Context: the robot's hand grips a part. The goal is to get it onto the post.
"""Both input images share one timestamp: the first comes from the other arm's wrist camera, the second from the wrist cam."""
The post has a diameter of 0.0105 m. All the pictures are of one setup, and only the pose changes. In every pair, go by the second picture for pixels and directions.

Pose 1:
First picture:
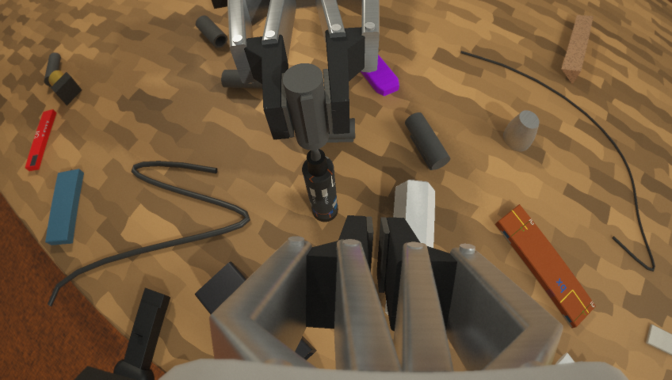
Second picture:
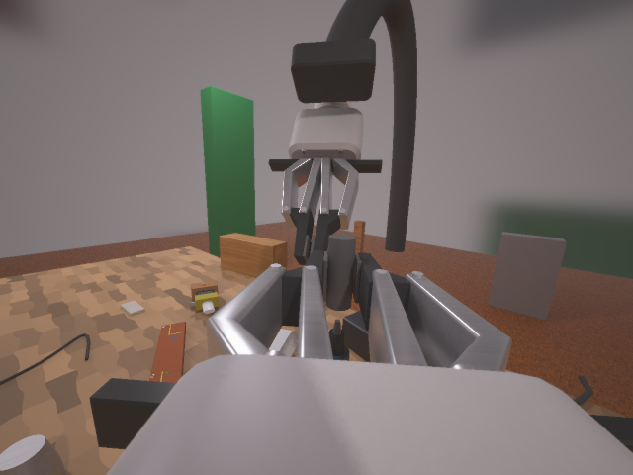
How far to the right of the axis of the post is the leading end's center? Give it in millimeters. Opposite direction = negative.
-0.1

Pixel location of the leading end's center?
[338, 304]

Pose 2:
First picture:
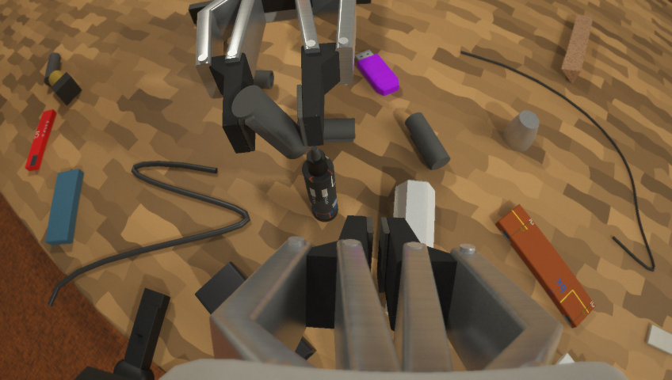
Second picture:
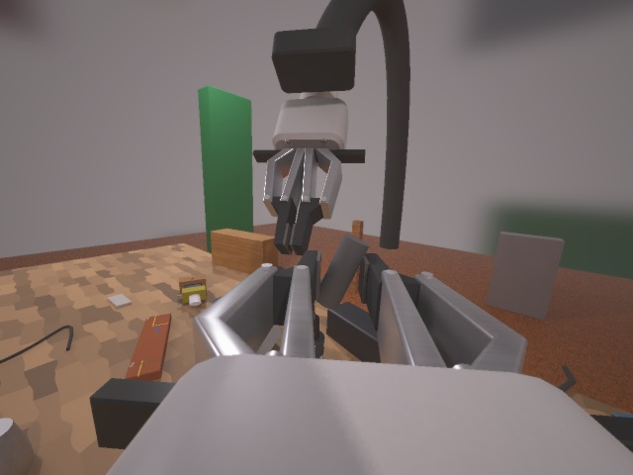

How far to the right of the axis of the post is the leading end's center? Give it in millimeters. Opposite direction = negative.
+8.4

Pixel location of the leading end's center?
[326, 301]

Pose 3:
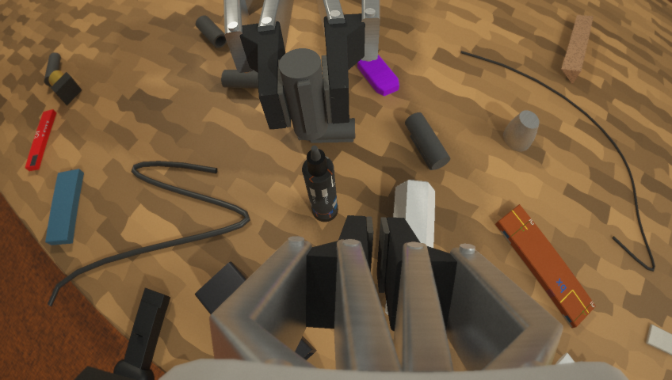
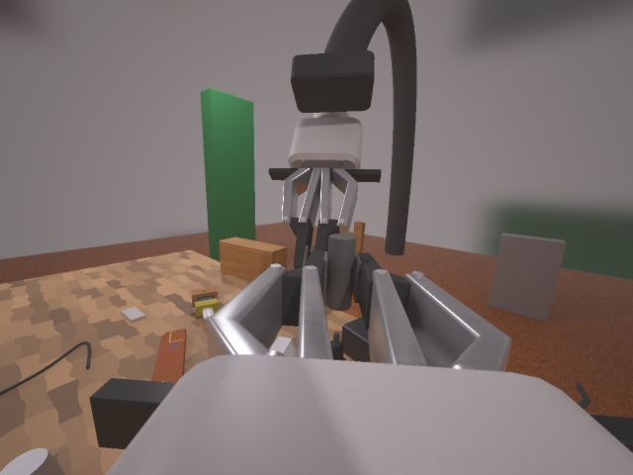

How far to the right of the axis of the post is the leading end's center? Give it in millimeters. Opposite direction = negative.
0.0

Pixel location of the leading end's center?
[338, 304]

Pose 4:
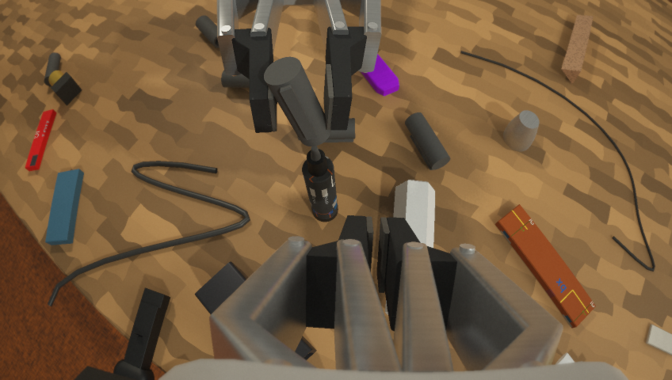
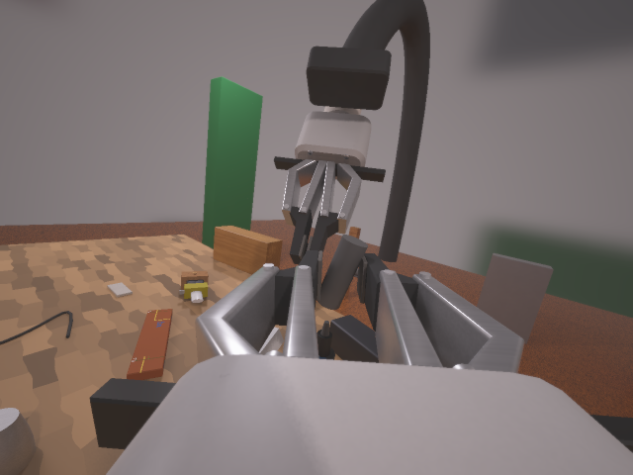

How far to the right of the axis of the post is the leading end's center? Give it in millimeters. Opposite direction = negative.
-1.6

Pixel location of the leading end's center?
[327, 301]

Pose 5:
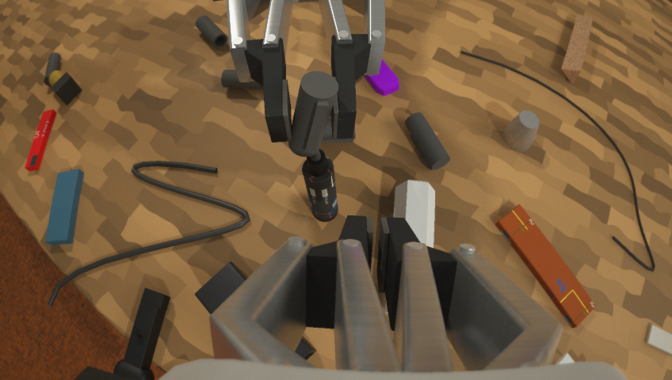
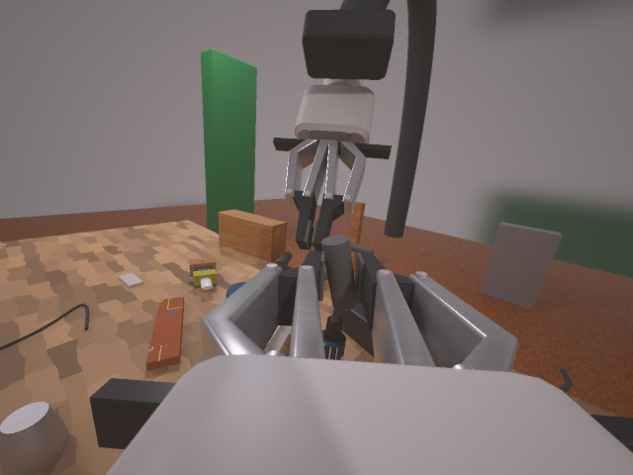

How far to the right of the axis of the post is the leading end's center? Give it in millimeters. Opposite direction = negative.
+4.5

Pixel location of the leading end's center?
[344, 303]

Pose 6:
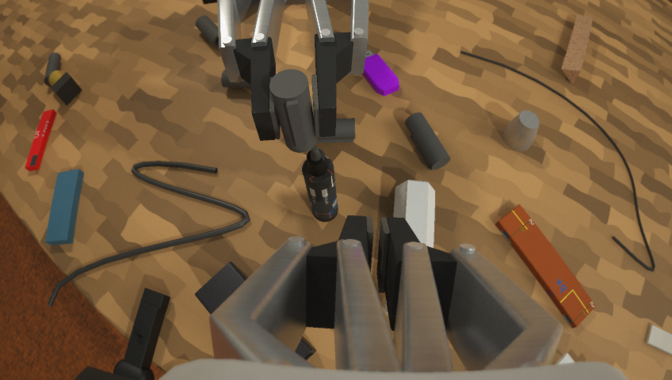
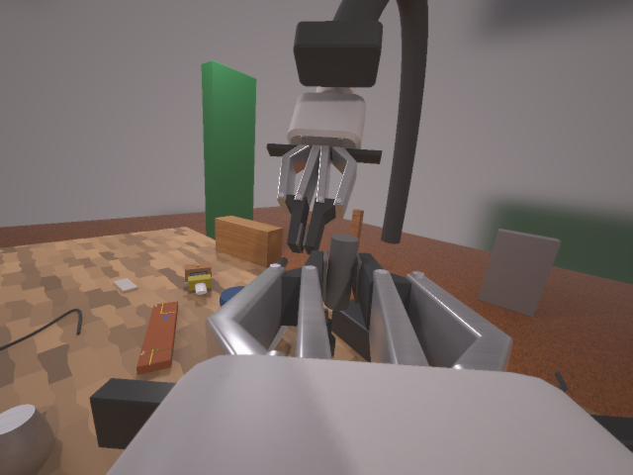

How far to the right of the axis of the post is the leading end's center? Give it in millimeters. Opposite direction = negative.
+5.9

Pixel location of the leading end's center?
[336, 304]
